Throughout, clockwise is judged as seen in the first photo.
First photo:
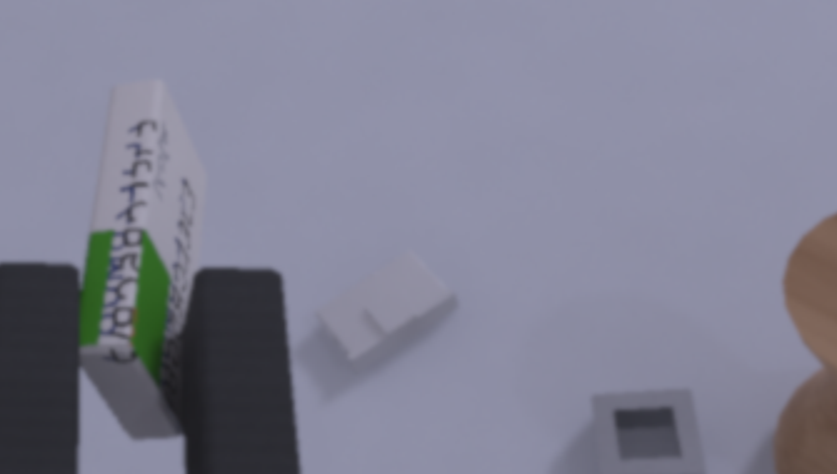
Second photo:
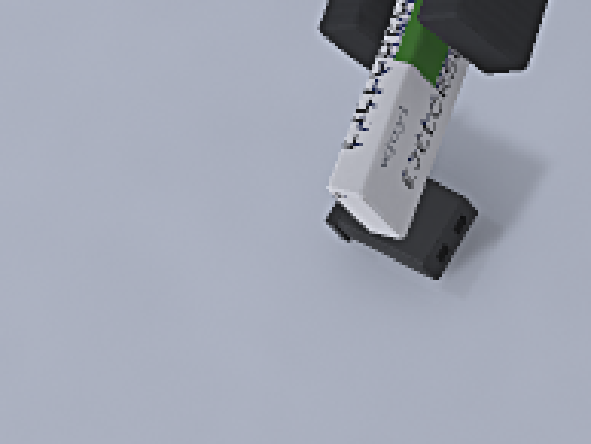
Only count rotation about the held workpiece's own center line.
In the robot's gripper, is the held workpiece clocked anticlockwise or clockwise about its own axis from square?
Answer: anticlockwise
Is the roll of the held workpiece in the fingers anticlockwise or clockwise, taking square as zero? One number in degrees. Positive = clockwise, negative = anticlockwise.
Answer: -23
